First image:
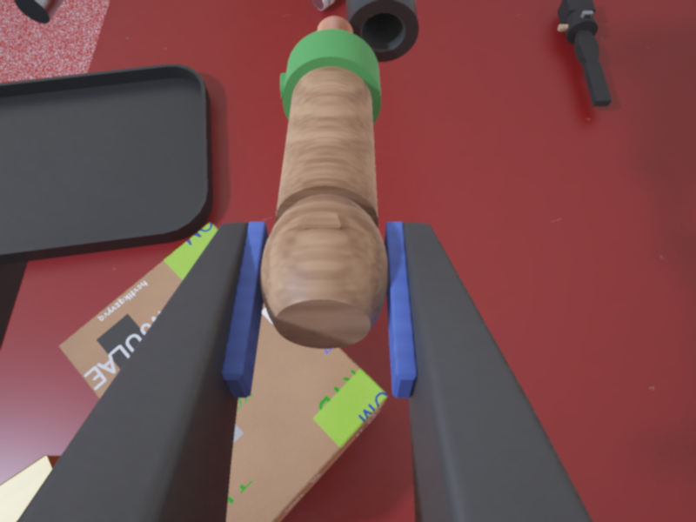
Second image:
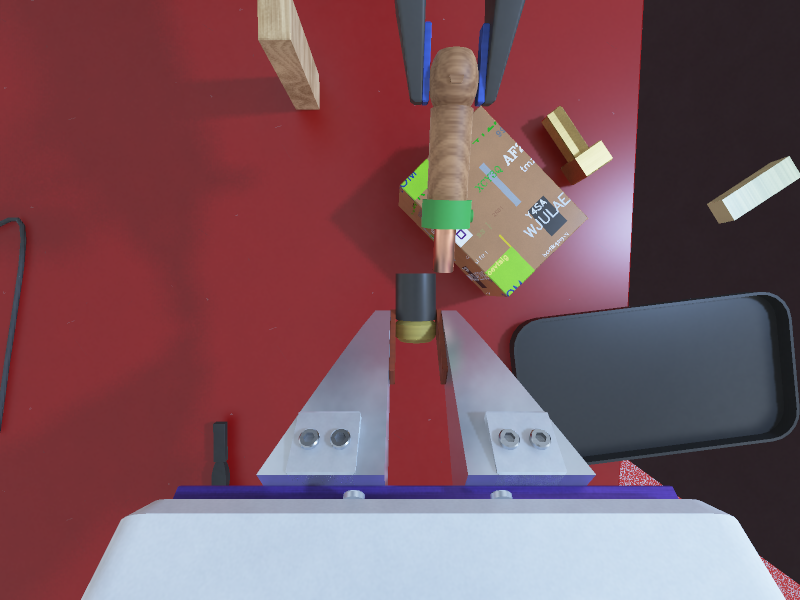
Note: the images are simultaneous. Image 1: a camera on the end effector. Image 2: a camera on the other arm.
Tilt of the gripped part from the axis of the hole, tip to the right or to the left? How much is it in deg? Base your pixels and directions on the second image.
Left, 2.1 deg
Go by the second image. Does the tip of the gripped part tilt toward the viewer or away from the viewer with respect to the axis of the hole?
Away
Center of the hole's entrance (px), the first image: (382, 33)
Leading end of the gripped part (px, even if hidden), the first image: (334, 34)
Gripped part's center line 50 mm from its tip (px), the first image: (328, 184)
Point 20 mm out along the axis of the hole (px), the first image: (387, 98)
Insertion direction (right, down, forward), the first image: [-0.02, -0.90, 0.44]
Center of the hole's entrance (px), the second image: (415, 273)
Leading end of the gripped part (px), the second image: (443, 270)
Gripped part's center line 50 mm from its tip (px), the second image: (450, 135)
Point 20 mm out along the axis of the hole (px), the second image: (415, 223)
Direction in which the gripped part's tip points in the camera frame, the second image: [-0.02, 0.96, 0.29]
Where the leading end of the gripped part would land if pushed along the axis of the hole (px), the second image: (443, 273)
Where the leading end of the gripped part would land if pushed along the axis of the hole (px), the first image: (334, 31)
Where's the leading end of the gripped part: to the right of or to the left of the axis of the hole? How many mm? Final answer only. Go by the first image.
Left, 11 mm
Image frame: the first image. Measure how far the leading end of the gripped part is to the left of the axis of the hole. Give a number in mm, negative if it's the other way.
11
